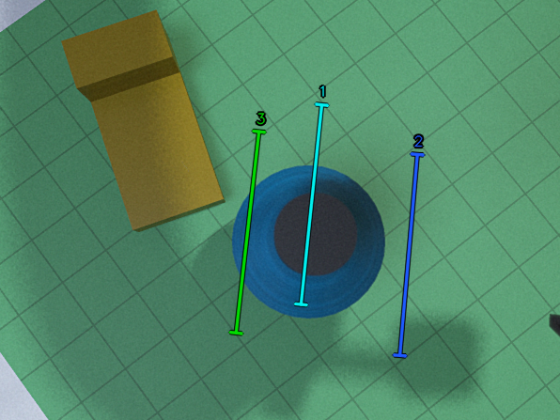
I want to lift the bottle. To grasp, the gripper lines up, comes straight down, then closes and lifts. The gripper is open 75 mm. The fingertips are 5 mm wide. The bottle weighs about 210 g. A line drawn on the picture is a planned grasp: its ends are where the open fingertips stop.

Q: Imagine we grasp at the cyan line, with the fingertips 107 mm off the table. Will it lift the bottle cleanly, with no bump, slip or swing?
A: Yes
